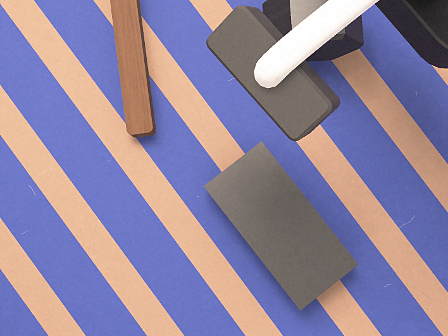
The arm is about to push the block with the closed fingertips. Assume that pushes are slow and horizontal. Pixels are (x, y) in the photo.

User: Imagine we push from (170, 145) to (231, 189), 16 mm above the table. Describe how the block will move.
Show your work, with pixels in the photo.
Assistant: In the photo, it goes mostly right.
The center of mass is at (279, 225).
The push's line passes through the center of mass.
Pushing right, through the center of mass, slides it with almost no turn.
Answer: It slides along with almost no turn.
